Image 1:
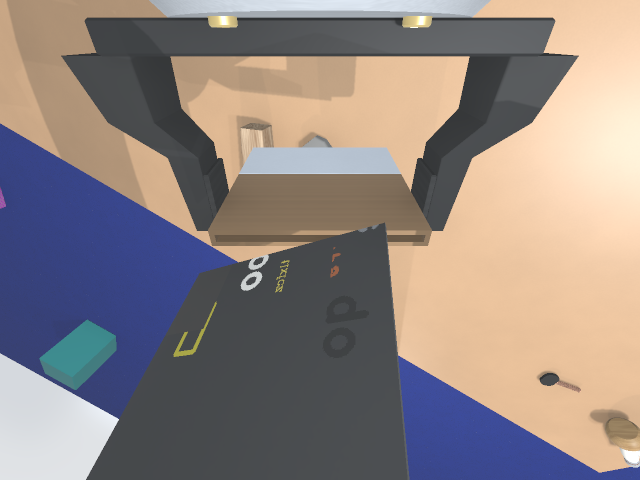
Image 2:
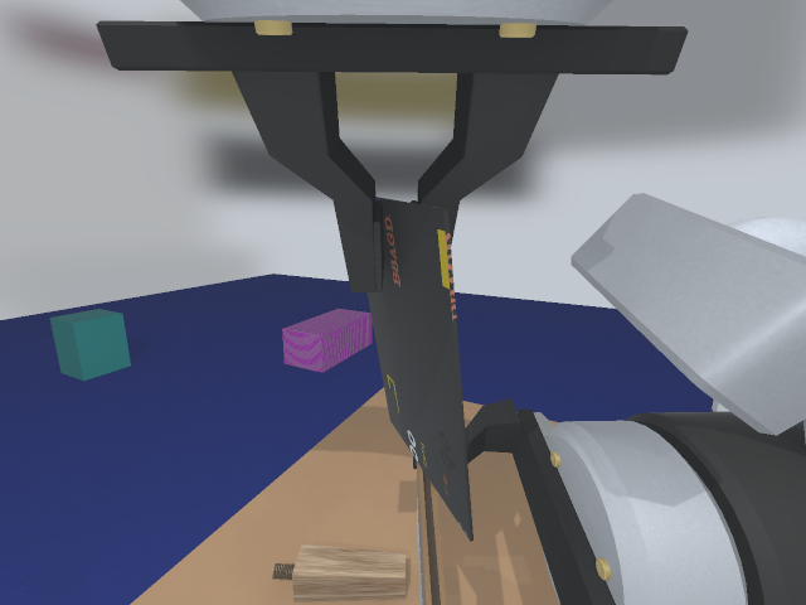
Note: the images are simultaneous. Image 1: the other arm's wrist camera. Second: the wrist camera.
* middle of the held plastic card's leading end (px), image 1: (280, 251)
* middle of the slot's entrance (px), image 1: (319, 238)
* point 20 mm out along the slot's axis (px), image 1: (319, 295)
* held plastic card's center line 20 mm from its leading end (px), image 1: (260, 320)
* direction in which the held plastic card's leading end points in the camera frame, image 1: [0.11, -0.67, 0.73]
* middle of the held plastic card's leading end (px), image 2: (423, 469)
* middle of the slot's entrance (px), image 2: (428, 507)
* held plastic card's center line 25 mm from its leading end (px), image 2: (415, 408)
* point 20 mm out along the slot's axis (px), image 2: (429, 465)
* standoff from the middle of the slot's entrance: 4 mm
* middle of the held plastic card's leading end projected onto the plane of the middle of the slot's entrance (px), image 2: (423, 478)
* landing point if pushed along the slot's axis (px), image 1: (282, 241)

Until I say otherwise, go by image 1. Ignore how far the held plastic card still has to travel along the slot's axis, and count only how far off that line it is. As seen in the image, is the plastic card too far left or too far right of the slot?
Too far left

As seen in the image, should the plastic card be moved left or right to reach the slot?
Right

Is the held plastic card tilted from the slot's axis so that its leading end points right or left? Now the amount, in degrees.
6 deg right

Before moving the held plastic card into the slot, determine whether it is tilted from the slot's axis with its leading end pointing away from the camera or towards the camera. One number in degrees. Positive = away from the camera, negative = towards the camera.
-7

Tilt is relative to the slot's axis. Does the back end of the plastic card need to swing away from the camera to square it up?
No

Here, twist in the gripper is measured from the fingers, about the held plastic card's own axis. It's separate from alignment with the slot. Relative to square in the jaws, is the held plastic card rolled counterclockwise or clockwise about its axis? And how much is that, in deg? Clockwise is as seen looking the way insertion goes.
24 deg counterclockwise

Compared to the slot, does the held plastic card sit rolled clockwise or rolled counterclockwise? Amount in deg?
25 deg counterclockwise

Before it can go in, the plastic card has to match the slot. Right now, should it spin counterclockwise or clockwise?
clockwise

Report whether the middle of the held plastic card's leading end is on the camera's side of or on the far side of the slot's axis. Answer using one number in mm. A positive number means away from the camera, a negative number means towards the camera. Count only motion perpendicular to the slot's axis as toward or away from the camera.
2

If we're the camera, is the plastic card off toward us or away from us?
away from us

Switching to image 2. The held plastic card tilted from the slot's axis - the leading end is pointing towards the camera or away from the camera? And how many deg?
6 deg towards
